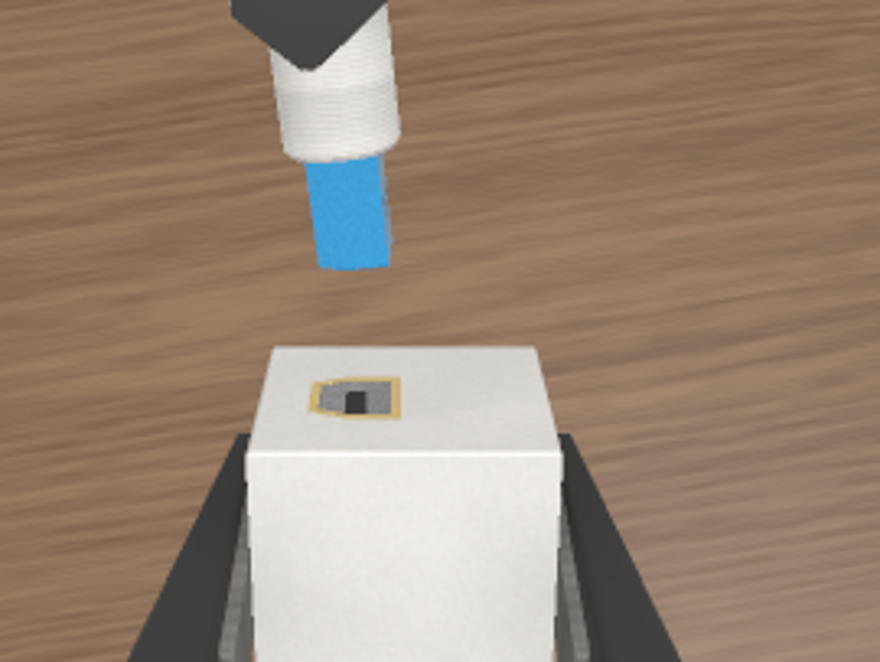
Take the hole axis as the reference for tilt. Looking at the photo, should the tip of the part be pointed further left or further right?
It should be pointed further left.
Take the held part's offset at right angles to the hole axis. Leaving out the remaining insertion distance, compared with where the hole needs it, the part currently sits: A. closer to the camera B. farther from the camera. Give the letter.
B
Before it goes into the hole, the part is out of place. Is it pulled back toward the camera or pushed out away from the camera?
Pushed out
